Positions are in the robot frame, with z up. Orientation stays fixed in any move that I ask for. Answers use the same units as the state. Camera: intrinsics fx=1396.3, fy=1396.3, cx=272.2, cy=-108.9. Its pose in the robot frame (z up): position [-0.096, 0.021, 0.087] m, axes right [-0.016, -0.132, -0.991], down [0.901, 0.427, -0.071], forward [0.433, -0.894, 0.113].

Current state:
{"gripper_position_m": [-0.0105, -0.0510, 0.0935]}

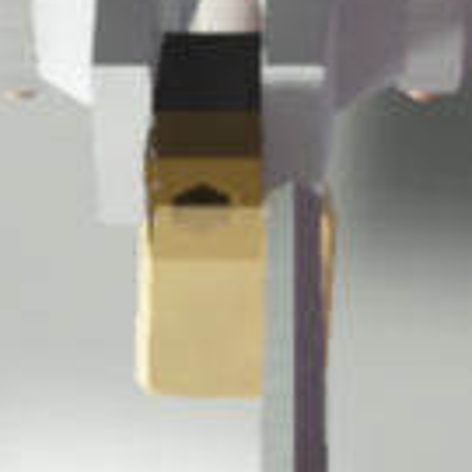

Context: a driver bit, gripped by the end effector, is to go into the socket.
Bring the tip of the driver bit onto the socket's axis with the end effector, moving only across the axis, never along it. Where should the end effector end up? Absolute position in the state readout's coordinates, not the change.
[-0.0074, -0.0499, 0.1023]
